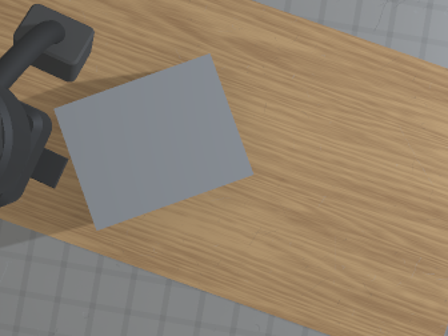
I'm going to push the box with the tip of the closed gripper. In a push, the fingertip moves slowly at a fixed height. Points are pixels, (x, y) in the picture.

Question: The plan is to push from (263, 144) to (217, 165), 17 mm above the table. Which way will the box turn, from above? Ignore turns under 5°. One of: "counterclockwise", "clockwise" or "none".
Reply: clockwise

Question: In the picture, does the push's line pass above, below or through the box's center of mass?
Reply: Below it

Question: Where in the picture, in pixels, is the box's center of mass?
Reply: (153, 141)

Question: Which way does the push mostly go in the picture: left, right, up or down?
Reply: left
